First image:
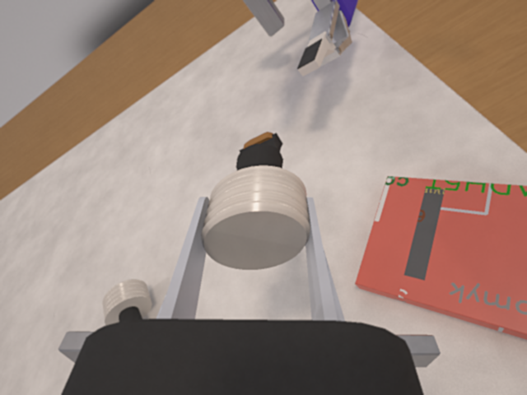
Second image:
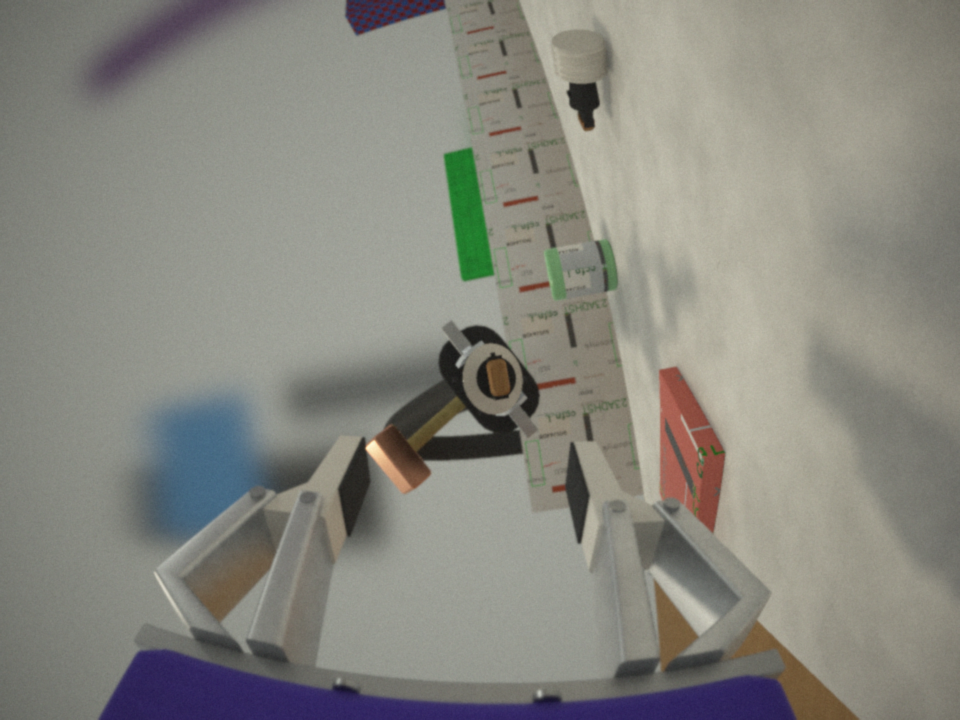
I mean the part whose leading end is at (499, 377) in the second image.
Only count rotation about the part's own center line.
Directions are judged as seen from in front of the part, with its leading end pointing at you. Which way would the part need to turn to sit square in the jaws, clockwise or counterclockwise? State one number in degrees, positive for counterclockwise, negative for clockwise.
28.6
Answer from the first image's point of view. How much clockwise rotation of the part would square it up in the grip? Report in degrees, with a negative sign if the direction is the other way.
28.6
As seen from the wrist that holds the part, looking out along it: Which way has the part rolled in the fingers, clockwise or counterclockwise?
counterclockwise
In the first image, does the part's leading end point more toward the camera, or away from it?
away
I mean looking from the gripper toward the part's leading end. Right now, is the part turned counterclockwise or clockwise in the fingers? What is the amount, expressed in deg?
counterclockwise, 28.6 degrees
